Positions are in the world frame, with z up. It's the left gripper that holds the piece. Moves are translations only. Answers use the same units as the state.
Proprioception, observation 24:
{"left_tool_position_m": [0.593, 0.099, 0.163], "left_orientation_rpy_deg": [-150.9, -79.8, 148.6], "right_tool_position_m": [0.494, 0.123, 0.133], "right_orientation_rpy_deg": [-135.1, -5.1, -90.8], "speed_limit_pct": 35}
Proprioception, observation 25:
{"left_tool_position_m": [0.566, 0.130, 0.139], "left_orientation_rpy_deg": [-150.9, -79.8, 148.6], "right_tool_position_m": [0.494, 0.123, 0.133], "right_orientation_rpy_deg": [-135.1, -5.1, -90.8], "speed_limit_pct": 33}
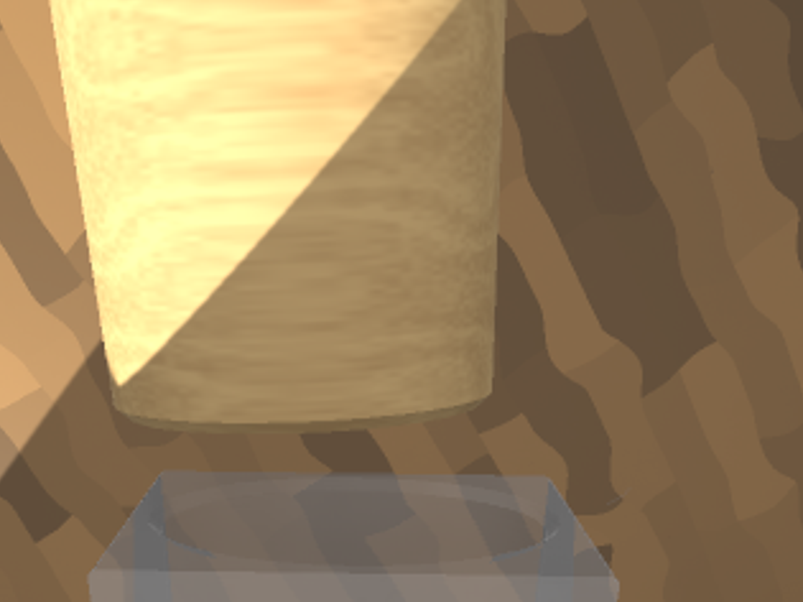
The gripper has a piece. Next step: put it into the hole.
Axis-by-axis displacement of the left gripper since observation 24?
[-0.027, 0.031, -0.024]
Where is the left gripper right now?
[0.566, 0.130, 0.139]
